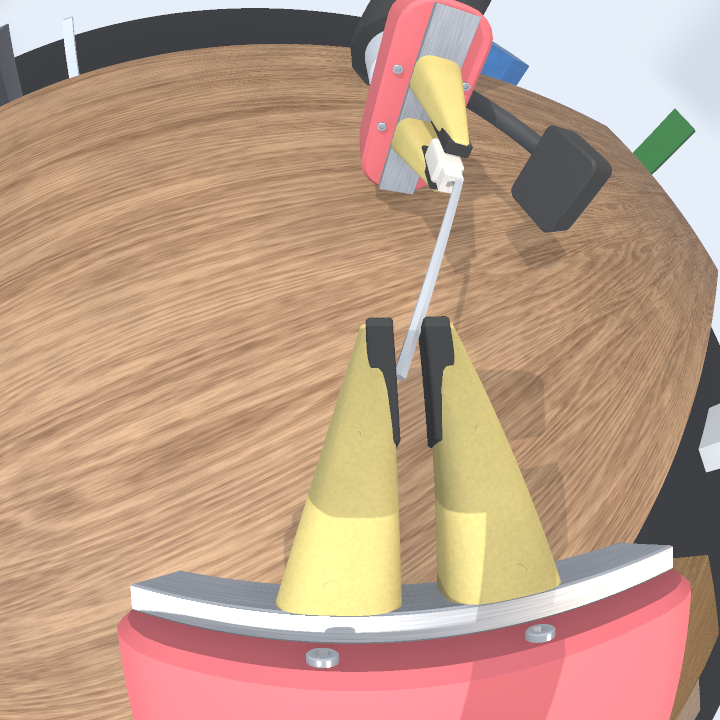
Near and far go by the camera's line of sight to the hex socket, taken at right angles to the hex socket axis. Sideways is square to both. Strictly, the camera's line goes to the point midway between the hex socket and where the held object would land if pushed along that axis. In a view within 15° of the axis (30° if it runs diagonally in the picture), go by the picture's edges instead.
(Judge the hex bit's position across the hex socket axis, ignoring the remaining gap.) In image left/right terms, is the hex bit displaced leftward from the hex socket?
No
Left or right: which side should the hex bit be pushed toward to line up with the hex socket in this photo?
left
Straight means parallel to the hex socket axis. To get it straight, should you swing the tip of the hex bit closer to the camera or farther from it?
closer
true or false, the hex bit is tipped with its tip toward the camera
false
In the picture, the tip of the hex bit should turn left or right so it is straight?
left
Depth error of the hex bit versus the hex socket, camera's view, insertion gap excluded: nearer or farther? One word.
nearer
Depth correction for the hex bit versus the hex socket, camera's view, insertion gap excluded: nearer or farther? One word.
farther
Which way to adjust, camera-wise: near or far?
Far.
